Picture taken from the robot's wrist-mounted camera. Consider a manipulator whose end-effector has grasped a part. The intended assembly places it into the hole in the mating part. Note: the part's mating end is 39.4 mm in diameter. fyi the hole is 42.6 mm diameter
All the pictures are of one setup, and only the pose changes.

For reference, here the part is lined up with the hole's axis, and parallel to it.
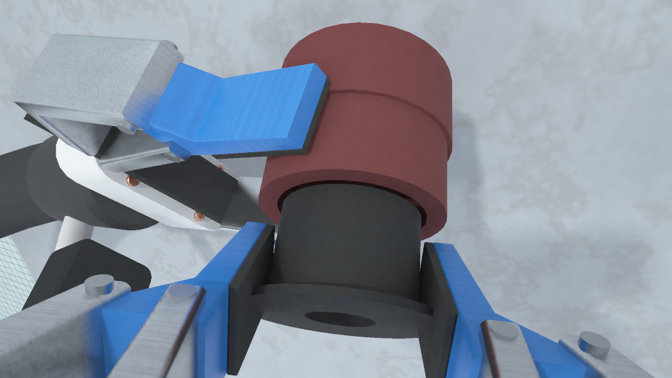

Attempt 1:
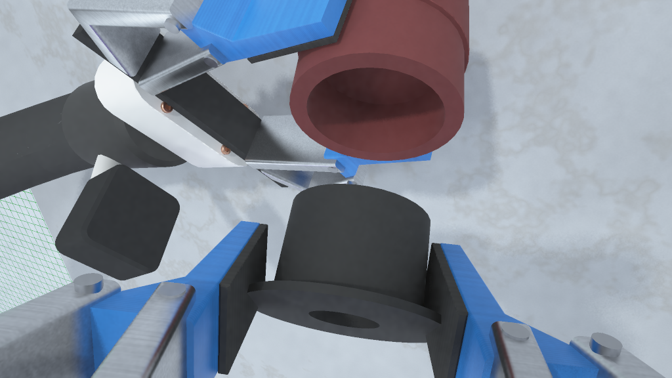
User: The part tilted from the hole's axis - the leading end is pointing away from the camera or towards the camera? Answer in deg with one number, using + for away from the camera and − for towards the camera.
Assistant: 0

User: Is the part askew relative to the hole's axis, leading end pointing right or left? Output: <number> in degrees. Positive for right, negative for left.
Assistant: 2

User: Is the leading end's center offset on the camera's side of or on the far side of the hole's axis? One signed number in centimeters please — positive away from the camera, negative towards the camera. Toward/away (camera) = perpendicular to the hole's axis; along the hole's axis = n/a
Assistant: 0.45
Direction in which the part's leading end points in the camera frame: [0.17, -0.88, 0.44]
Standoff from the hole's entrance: 3.22 cm

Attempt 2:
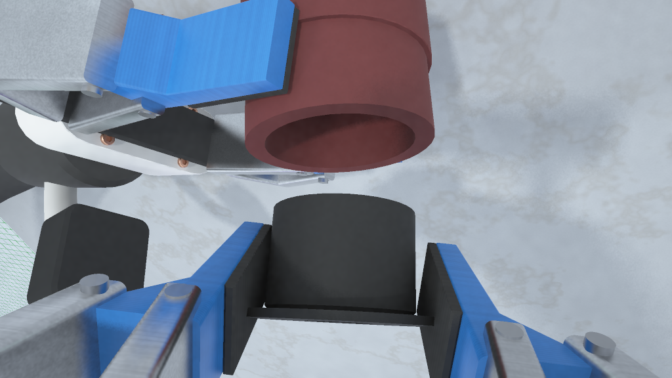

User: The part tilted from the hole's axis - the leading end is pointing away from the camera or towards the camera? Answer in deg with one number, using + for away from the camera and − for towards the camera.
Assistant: 3

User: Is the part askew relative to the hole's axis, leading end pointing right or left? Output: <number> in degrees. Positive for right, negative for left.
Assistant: 5

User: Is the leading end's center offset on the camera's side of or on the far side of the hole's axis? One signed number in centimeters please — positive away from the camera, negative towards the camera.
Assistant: 0.30
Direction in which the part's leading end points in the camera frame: [0.05, -0.95, 0.31]
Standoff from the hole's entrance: 1.95 cm

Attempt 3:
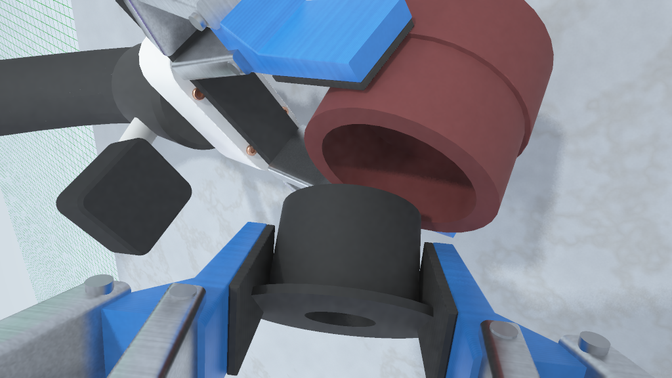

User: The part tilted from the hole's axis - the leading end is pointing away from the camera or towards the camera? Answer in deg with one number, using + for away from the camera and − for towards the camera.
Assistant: 3

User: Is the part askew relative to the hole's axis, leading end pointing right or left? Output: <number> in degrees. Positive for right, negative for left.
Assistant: -19

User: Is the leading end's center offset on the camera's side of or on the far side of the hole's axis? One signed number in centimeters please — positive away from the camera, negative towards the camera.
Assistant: 1.48
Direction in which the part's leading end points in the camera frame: [0.11, -0.89, 0.44]
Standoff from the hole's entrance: 0.91 cm

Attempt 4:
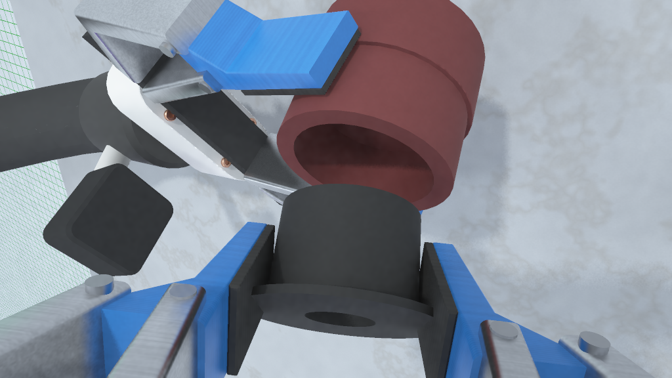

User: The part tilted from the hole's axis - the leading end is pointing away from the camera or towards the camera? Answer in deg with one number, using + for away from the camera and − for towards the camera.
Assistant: 1

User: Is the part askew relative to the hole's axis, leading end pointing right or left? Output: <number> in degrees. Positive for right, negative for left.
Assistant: -11

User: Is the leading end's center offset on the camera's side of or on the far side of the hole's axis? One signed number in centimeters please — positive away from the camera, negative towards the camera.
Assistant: 0.24
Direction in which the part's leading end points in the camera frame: [0.11, -0.89, 0.44]
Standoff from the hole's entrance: 1.43 cm

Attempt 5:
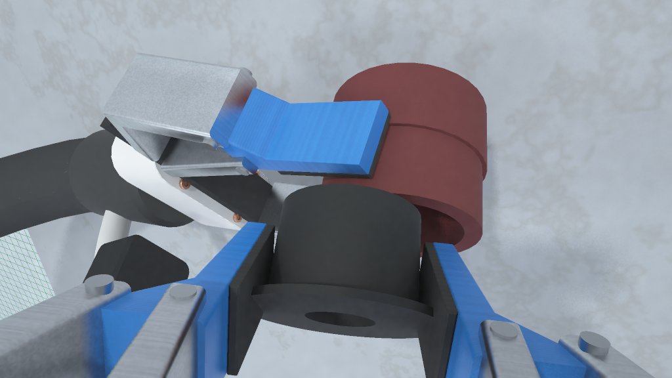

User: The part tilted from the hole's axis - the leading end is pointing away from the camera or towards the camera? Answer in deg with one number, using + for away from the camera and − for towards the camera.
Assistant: 0

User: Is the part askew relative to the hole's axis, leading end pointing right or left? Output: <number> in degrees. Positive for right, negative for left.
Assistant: -2

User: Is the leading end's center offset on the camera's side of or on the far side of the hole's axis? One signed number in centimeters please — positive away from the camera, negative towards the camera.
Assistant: -1.88
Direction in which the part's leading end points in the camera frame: [0.11, -0.89, 0.44]
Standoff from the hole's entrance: 0.50 cm

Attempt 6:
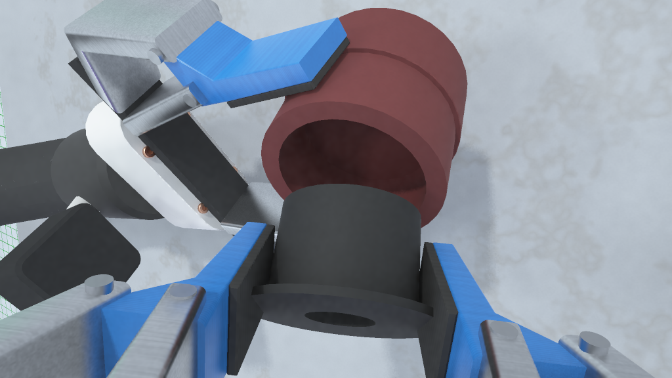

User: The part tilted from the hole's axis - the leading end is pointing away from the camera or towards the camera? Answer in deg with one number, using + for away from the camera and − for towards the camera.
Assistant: -13

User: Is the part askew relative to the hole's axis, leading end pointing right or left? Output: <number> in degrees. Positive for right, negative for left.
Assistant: -12

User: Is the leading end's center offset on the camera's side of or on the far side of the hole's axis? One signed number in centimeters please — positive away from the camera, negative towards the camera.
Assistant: 0.77
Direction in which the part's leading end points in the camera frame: [0.11, -0.89, 0.44]
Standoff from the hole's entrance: 0.60 cm

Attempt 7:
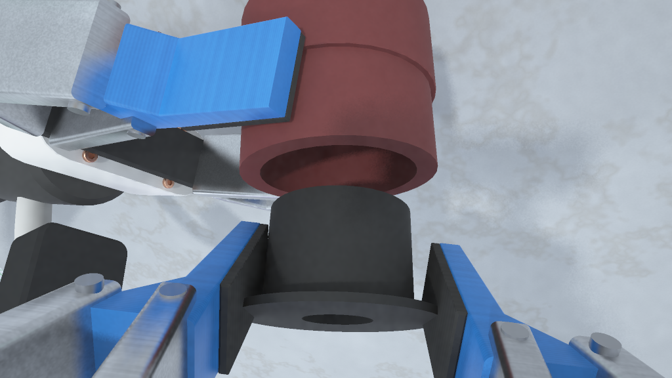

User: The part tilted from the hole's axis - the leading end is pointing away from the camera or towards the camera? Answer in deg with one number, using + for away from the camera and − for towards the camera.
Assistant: 7

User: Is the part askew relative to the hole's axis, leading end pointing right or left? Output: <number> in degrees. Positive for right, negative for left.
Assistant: 3

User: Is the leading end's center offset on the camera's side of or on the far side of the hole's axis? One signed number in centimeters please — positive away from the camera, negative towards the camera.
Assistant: 0.76
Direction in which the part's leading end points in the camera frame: [0.03, -0.91, 0.42]
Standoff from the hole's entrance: 0.91 cm
